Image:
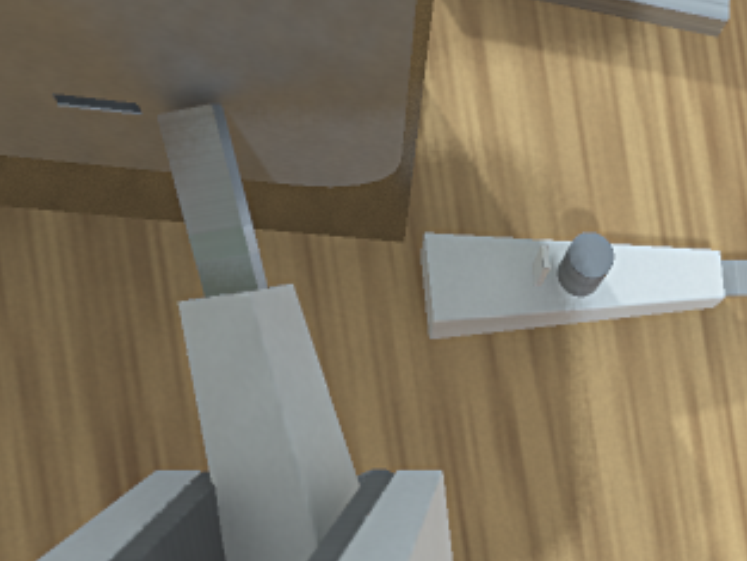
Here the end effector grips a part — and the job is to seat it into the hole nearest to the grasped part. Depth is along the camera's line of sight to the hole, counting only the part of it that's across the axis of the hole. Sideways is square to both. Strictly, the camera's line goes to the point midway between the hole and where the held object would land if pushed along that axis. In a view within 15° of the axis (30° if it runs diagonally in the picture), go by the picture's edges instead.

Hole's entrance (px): (97, 104)
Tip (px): (189, 109)
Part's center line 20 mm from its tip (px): (252, 355)
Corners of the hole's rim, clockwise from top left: (51, 94), (136, 103), (140, 114), (57, 104)

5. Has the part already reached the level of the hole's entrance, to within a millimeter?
Yes
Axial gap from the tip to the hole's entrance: 0.5 mm
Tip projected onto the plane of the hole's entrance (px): (189, 103)

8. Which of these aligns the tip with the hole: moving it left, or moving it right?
Left

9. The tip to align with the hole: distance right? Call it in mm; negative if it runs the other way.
-6.7

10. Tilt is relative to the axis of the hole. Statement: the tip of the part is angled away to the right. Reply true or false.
false

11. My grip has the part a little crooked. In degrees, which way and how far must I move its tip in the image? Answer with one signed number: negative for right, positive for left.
-16°

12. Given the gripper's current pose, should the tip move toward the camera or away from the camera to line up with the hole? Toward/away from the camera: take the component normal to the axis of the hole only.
Away

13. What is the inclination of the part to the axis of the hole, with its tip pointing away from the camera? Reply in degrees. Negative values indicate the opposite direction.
-15

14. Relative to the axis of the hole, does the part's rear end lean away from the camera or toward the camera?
Away

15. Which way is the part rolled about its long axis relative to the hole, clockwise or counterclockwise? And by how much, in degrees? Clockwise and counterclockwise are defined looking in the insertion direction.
Counterclockwise, 34°
